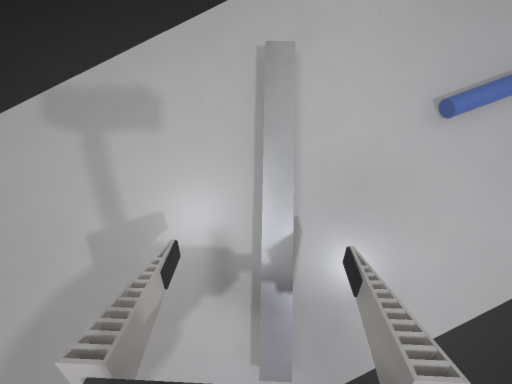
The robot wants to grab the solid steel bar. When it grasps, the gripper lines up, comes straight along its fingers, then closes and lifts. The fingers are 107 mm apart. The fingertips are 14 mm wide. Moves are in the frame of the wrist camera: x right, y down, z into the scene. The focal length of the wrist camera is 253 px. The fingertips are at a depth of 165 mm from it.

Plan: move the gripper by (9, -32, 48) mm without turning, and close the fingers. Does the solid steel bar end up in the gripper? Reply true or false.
true

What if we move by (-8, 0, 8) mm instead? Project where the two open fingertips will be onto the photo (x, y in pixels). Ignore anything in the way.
(170, 245) and (327, 250)

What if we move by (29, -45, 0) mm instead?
(223, 178) and (389, 183)
